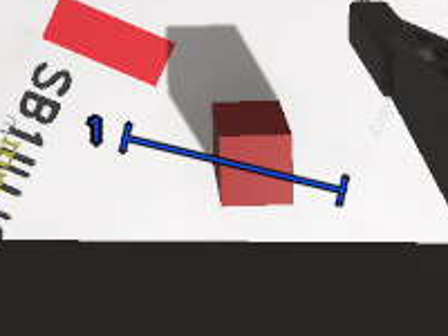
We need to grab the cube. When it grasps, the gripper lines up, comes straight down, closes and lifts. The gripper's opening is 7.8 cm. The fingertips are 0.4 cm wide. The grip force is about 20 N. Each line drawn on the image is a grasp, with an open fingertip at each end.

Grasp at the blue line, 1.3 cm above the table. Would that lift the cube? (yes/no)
yes
